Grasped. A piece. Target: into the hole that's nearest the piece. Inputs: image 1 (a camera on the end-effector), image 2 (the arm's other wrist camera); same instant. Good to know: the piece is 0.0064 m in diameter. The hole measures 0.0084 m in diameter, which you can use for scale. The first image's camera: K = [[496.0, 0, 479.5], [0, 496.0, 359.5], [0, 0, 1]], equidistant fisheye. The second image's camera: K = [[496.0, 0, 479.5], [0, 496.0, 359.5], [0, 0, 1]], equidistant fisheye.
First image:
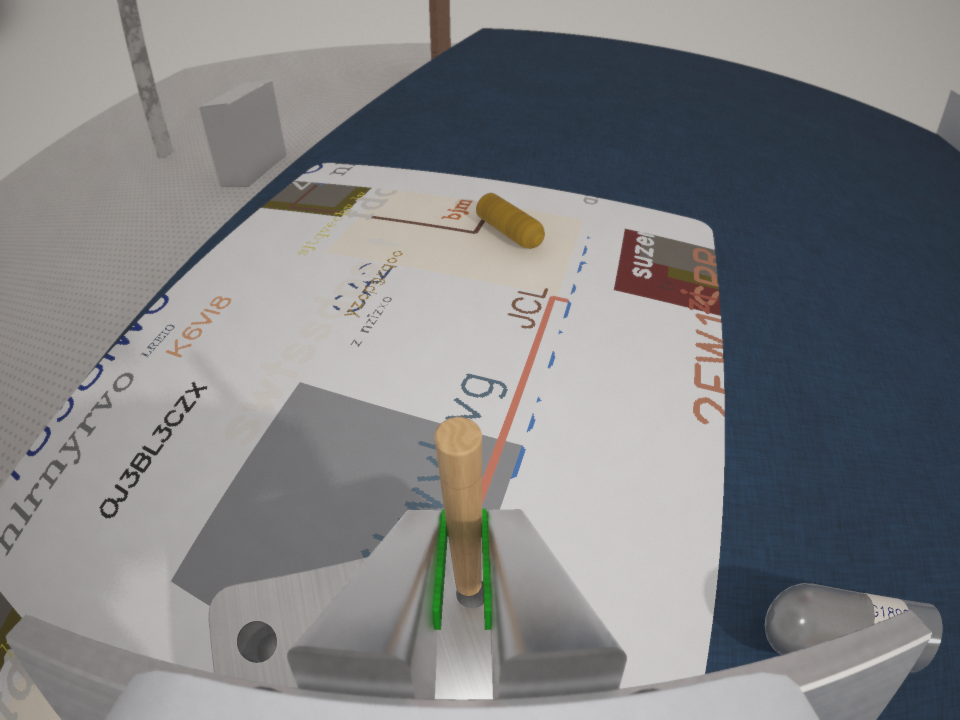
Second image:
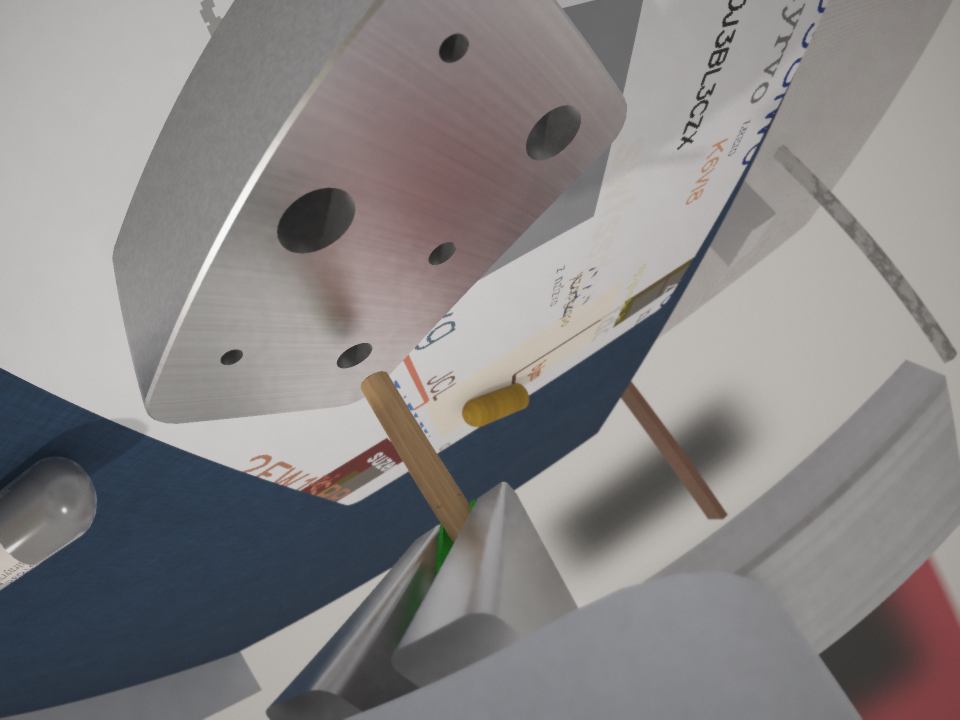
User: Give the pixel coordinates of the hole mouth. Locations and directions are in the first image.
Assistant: (472, 593)
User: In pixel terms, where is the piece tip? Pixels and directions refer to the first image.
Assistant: (468, 584)
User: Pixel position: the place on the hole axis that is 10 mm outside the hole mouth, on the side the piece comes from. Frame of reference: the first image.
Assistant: (471, 581)
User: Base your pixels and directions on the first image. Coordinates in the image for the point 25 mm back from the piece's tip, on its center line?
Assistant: (465, 547)
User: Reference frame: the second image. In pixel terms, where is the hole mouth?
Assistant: (354, 355)
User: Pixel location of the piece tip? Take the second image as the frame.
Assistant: (373, 379)
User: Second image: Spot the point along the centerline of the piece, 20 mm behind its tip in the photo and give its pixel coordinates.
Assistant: (423, 463)
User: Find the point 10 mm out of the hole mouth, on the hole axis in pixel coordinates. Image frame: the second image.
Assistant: (376, 394)
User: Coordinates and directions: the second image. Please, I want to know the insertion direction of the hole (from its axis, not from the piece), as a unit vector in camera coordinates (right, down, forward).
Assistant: [-0.54, -0.78, 0.32]
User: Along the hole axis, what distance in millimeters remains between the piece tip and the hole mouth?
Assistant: 6.9 mm
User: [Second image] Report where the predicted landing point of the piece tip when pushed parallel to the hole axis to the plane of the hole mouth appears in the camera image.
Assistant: (358, 353)
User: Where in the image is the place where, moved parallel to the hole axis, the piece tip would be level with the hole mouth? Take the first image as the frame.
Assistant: (469, 592)
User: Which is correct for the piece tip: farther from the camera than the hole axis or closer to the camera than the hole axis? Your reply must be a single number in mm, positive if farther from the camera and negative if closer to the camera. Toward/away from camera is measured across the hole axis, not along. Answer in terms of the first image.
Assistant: +0.4
